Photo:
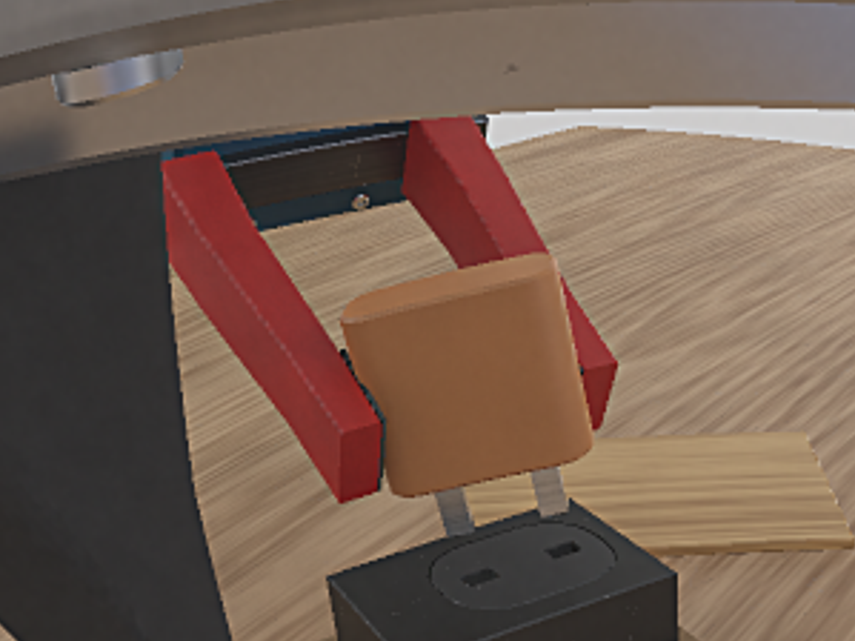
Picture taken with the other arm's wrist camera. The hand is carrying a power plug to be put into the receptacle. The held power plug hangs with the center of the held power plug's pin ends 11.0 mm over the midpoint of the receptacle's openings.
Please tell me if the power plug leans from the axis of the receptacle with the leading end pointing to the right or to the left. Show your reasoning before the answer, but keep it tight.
Leading end at (508, 522)
50 mm back along its center line: (455, 318)
If it were straight, that would be at (493, 312)
The difference has a component of 38.7 px to the left
At about 4.77 px/mm, that's 38.7 / 4.77 = 8.1 mm
Its tail end leans asin(8.1 / 50) = 9° that way, so its leading end points to the right
Answer: right
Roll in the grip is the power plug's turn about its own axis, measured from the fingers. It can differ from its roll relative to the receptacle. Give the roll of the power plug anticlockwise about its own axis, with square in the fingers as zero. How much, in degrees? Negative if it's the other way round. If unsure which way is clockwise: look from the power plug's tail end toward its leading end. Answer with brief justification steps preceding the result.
Across its leading end, its midline runs from (448, 535) to (568, 509)
Square in the fingers, that would run from (454, 547) to (560, 497)
So it's rolled about 30° clockwise
Answer: -30
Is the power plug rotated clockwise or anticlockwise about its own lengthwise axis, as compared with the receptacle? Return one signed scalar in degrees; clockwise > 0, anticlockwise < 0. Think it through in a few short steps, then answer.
Across its leading end, its midline runs from (448, 535) to (568, 509)
Matched to the receptacle, that would run from (453, 547) to (560, 497)
So it's rolled about 30° clockwise
Answer: 30
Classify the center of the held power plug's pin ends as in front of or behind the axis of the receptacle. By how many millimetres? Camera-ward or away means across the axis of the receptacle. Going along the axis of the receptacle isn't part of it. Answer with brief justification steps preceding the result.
Leading end at (508, 522), receptacle at (522, 563)
Gap along the axis ≈ 11.0 mm
Pushed straight in, it lands at (511, 564)
Its miss has a component of 0.2 px toward the viewer
Scale that way ≈ 2.04 px/mm
Offset = 0.2 / 2.04 = 0.1 mm
Answer: in front, 0.1 mm
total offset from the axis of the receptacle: 2.5 mm
